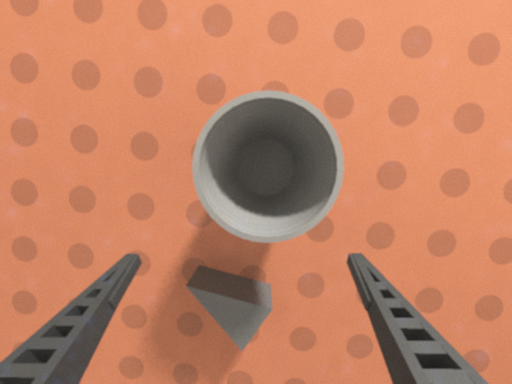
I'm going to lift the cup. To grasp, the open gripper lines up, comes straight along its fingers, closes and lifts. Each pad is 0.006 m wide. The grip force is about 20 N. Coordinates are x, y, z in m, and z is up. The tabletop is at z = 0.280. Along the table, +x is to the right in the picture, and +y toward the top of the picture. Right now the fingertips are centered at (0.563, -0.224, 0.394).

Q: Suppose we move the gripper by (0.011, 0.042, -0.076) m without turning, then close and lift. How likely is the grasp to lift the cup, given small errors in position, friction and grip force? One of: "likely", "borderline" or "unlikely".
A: likely

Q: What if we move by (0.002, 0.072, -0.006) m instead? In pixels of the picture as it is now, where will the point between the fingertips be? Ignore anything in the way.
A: (248, 97)

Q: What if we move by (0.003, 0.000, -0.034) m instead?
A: (252, 235)
